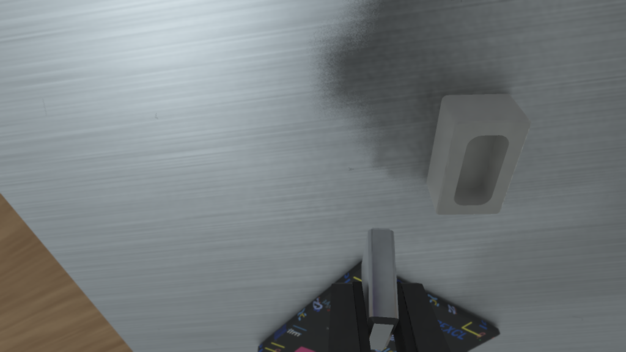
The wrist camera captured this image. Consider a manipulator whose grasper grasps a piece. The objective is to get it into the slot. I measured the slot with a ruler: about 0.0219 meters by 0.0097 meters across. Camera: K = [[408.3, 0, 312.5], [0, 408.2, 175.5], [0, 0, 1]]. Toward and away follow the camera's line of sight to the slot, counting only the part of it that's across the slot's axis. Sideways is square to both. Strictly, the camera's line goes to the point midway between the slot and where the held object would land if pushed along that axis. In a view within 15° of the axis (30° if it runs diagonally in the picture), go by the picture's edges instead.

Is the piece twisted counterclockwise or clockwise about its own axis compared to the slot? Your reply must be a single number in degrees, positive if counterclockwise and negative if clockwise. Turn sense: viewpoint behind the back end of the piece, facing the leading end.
-2
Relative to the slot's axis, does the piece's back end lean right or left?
Left
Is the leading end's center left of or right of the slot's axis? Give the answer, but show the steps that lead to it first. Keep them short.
Leading end at (376, 246), slot at (479, 172)
Gap along the axis ≈ 16.2 mm
Pushed straight in, it lands at (369, 198)
Its miss has a component of 113.0 px left
Scale that way ≈ 4.09 px/mm
Offset = 113.0 / 4.09 = 27.6 mm
So: Left
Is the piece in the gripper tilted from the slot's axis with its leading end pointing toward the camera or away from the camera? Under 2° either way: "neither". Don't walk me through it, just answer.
Toward
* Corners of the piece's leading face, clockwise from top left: (372, 227), (389, 228), (380, 262), (365, 261)
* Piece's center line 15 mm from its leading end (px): (378, 310)
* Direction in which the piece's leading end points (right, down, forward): [0.07, -0.78, 0.62]
